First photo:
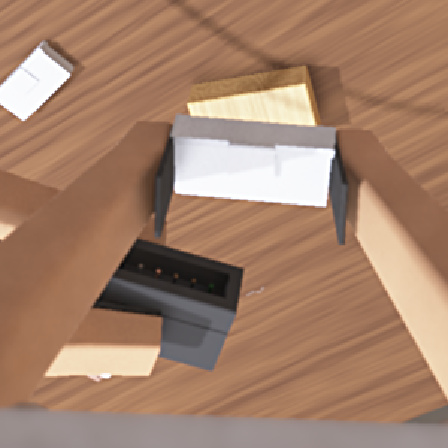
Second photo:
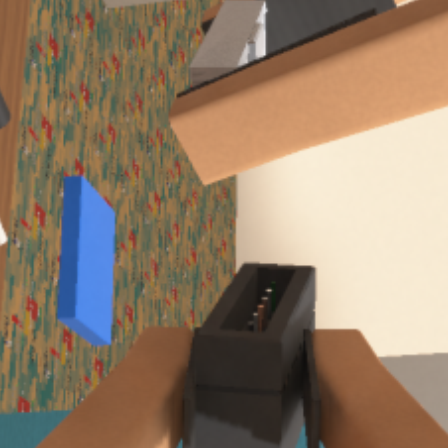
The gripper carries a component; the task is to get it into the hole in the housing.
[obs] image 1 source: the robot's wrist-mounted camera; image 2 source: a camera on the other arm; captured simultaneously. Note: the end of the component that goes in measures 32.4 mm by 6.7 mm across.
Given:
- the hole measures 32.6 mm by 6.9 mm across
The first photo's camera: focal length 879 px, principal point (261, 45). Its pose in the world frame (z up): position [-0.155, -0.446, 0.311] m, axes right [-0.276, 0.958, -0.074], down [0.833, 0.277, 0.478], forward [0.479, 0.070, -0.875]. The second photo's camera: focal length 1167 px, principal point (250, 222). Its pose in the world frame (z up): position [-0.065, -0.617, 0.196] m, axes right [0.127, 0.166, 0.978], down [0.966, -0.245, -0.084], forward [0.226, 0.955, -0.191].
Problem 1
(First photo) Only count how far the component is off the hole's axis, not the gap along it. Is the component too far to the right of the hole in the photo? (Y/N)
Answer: Y
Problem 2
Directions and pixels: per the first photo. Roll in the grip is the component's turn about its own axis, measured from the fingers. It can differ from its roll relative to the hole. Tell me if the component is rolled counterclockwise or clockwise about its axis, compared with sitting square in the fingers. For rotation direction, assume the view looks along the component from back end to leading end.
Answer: clockwise
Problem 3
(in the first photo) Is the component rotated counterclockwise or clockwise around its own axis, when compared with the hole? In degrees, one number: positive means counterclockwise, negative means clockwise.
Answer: 2
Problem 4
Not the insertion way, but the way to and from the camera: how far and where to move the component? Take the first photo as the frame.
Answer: 8.1 mm closer to the camera
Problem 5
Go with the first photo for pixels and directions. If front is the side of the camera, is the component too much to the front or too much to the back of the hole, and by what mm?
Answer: Too much to the back, 8.1 mm.
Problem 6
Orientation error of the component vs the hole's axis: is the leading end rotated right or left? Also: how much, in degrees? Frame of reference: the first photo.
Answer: right, 13°
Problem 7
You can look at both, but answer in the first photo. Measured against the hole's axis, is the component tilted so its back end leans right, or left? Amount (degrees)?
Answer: left, 13°
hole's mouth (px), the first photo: (159, 267)
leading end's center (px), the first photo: (251, 189)
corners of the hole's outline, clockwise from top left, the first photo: (95, 236), (230, 274), (225, 298), (86, 259)
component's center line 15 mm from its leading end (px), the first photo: (253, 137)
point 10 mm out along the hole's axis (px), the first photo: (168, 239)
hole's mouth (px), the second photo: (260, 297)
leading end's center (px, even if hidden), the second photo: (235, 125)
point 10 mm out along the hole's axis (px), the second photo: (261, 237)
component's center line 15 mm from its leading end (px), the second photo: (230, 40)
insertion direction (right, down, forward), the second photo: [-0.01, 0.97, 0.25]
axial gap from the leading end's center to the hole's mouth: 2.52 cm
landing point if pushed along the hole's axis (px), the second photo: (234, 269)
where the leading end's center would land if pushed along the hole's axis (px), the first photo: (224, 260)
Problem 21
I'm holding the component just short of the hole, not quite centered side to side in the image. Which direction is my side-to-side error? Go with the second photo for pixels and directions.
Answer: Leftward.
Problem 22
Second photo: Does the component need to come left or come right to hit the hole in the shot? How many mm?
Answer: Right, 4.3 mm
